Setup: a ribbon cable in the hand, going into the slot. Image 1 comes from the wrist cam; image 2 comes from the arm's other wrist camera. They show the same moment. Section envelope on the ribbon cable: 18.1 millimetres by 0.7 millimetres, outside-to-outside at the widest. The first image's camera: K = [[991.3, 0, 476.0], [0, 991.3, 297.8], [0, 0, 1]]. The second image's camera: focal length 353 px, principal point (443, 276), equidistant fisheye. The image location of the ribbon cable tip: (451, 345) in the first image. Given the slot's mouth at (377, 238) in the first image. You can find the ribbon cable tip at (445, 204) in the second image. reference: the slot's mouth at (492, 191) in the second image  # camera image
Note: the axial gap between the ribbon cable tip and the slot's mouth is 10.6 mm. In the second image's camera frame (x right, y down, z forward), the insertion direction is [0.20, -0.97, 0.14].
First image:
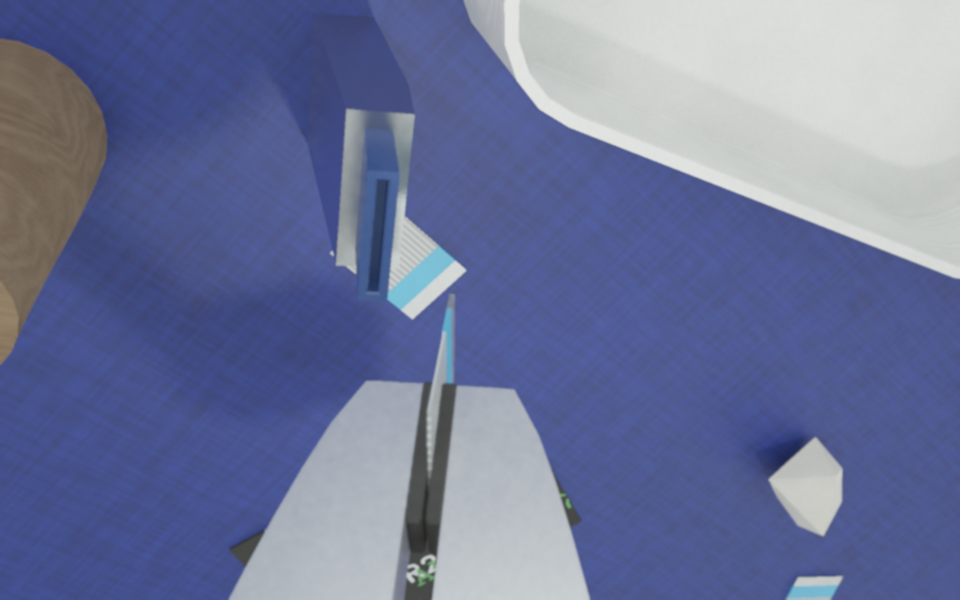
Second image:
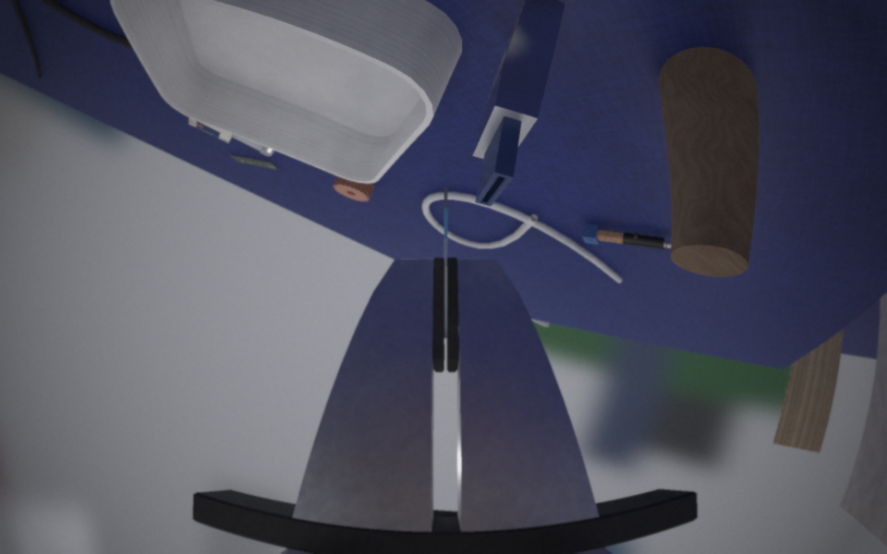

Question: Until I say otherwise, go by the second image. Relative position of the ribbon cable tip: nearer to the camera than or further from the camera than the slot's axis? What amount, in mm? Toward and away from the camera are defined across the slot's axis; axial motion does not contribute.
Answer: 13.0 mm nearer

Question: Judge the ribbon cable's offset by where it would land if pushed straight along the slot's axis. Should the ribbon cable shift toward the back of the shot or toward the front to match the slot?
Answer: Toward the back

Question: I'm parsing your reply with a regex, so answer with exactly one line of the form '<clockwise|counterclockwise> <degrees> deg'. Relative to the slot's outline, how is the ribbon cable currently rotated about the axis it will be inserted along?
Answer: counterclockwise 7 deg

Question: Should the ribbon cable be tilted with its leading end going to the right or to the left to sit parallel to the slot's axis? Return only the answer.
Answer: right

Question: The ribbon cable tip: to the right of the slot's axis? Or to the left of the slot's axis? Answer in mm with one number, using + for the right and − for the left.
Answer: -10.1

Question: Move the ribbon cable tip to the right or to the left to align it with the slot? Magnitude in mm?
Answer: 10.1 mm right

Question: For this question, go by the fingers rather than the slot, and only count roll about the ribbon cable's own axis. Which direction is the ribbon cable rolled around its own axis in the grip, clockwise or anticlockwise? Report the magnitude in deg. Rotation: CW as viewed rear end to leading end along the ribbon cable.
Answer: 0°
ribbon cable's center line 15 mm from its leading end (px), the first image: (440, 406)
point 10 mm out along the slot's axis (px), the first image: (380, 271)
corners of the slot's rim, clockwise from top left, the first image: (377, 180), (388, 181), (378, 293), (367, 292)
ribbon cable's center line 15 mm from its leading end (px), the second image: (445, 273)
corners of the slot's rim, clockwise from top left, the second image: (498, 176), (505, 178), (486, 203), (481, 202)
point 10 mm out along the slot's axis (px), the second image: (485, 227)
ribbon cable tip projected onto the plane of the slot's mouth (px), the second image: (455, 160)
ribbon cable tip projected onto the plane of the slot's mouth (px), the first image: (445, 308)

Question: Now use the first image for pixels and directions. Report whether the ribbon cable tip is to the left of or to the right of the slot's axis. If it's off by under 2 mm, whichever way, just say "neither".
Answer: right
